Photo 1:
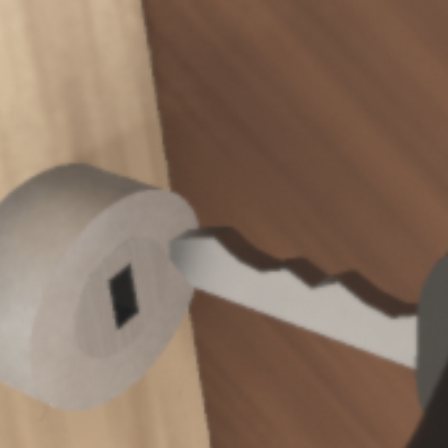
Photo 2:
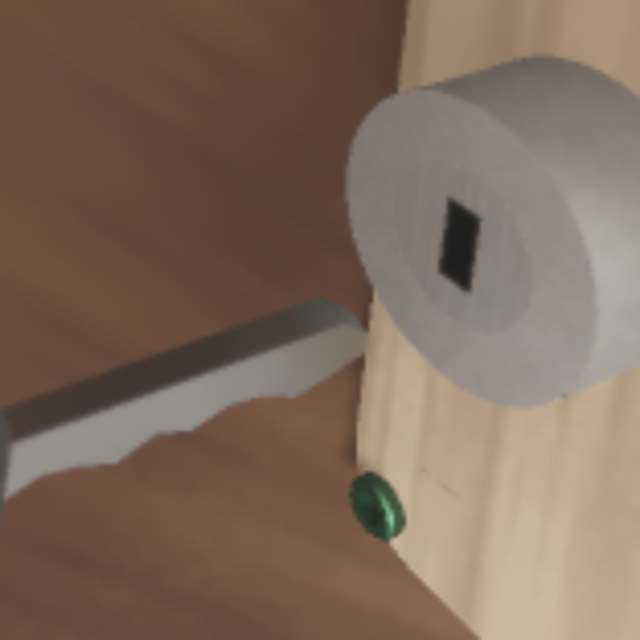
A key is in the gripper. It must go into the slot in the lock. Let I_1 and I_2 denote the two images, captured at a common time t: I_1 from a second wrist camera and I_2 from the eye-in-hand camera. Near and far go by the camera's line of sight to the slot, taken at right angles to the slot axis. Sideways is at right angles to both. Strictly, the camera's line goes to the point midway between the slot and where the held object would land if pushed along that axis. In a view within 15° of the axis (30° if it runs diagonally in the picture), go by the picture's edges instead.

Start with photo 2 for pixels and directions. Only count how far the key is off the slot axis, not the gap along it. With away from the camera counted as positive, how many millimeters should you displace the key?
-6.7 mm
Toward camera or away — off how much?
6.7 mm away from the camera.
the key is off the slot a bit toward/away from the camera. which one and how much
away, 6.7 mm
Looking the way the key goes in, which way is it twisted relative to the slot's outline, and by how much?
Clockwise, 9.5°
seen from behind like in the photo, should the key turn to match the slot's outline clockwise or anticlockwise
anticlockwise
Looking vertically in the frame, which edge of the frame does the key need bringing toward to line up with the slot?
The top edge
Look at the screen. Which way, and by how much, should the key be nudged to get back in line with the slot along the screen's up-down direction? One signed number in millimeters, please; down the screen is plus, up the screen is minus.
-2.9 mm
